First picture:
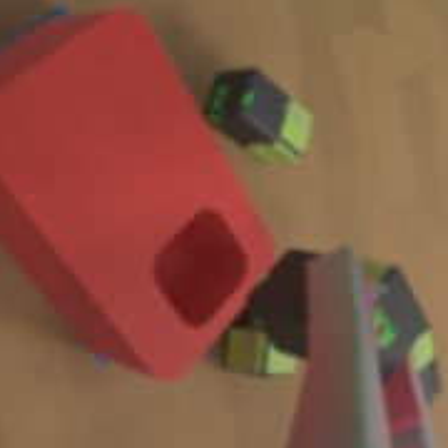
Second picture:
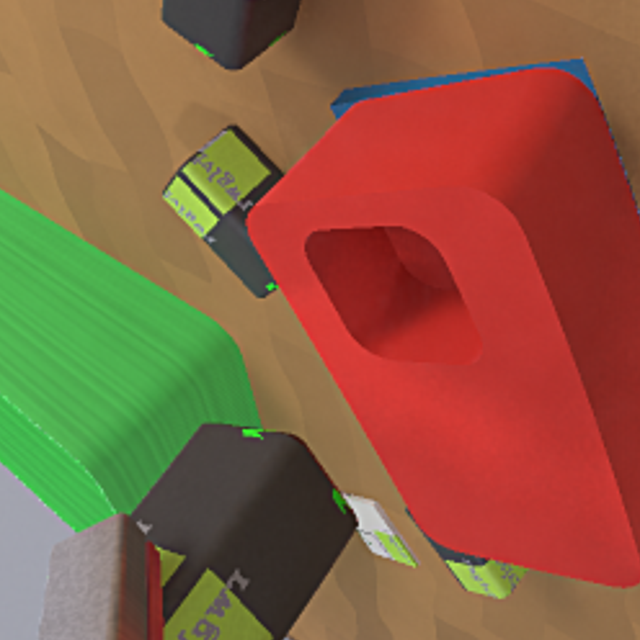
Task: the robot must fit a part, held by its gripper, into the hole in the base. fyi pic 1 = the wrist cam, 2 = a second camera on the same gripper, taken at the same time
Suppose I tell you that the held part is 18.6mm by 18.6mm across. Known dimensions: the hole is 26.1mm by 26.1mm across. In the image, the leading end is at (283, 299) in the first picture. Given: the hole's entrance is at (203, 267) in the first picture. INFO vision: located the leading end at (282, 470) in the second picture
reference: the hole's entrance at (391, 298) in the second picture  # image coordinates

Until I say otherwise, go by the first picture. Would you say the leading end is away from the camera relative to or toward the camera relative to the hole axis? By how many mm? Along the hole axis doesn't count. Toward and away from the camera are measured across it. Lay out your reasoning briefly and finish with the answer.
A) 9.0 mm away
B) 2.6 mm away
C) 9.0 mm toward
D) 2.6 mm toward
The first picture: leading end at (283, 299), hole at (203, 267)
The second picture: leading end at (282, 470), hole at (391, 298)
Let g be the gap along the axis, d the offset away from the first picture's camera, and s the offset downward in the first picture
s ≈ 3.3 mm
In the first picture it looks 19.5 mm out along the axis: 0.64 g + 0.77 d - 0.01 s = 19.5
In the second picture it looks 2.7 mm across the axis (right is positive): -1.0 d + 0.04 s = 2.7
Solving: g = 33.6 mm, d = -2.6 mm
Final answer: D
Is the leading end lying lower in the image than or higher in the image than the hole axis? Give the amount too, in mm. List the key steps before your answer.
Leading end at (283, 299), hole at (203, 267)
Gap along the axis ≈ 33.6 mm
Pushed straight in, it lands at (192, 278)
Its miss has a component of 12.6 px down in the image
Scale that way ≈ 3.89 px/mm
Offset = 12.6 / 3.89 = 3.2 mm
Final answer: 3.2 mm lower
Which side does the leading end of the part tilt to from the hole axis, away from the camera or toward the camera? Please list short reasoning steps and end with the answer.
Leading end at (283, 299)
30 mm back along its center line: (381, 322)
If it were straight, that would be at (386, 323)
The difference has a component of 5.6 px toward the camera
At about 2.91 px/mm, that's 5.6 / 2.91 = 1.9 mm
Its tail end leans asin(1.9 / 30) = 4° that way, so its leading end points away from the camera
Final answer: Away
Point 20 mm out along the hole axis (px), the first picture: (254, 279)
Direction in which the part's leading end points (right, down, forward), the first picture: [-0.71, -0.04, 0.70]
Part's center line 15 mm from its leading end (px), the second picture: (216, 563)
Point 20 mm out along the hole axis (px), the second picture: (318, 392)
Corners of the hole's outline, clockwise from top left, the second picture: (291, 231), (427, 223), (494, 367), (362, 357)
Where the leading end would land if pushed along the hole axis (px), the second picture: (414, 299)
